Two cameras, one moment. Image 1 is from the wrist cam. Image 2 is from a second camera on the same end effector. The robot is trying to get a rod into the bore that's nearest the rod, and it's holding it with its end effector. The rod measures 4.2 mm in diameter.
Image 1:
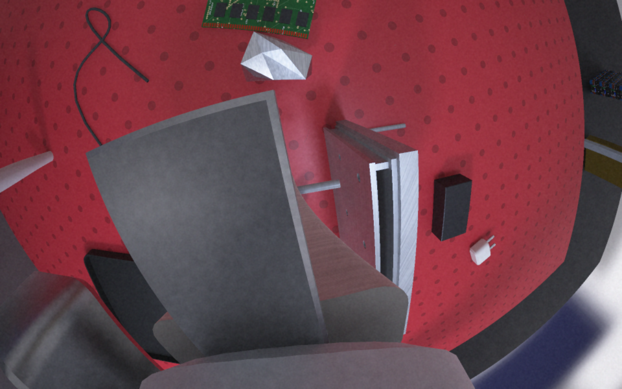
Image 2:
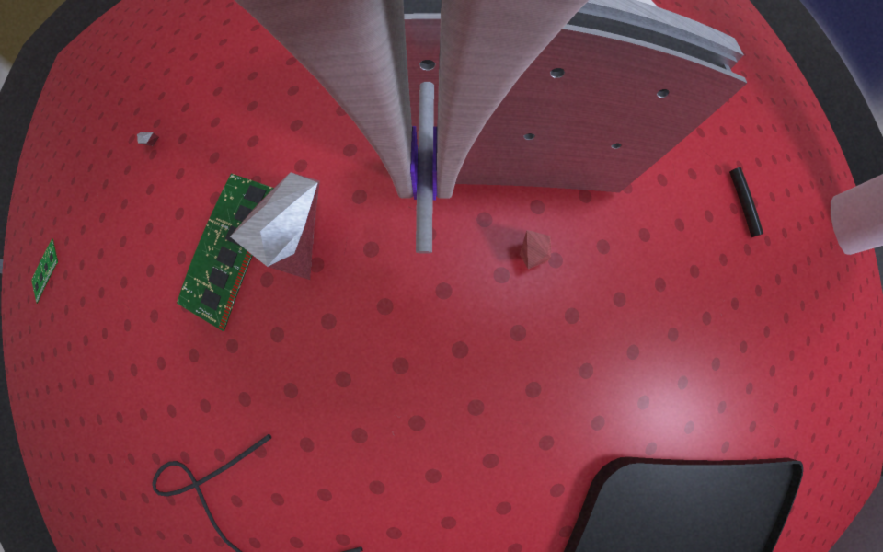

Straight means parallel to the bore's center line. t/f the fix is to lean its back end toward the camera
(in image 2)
true
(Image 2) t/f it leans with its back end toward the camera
false
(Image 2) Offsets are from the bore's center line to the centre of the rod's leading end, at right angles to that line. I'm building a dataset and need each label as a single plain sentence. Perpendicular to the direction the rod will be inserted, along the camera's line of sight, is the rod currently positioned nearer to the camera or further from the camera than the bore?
It is positioned nearer to the camera.
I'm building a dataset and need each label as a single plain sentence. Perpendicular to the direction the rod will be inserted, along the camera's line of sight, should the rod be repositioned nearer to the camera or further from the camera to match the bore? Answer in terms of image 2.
It should be repositioned further from the camera.
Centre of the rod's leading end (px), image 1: (339,183)
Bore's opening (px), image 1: (358,177)
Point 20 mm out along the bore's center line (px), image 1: (320,185)
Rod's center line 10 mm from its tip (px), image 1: (319,186)
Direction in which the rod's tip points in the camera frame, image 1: [0.98, -0.17, -0.03]
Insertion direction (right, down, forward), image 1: [0.98, -0.20, 0.04]
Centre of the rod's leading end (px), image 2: (426,85)
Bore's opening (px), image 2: (427,65)
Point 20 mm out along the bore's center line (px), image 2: (425,114)
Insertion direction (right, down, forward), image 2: [0.00, -0.99, 0.16]
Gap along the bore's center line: 10.4 mm
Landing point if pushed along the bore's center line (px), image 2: (427,61)
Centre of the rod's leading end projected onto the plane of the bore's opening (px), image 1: (359,179)
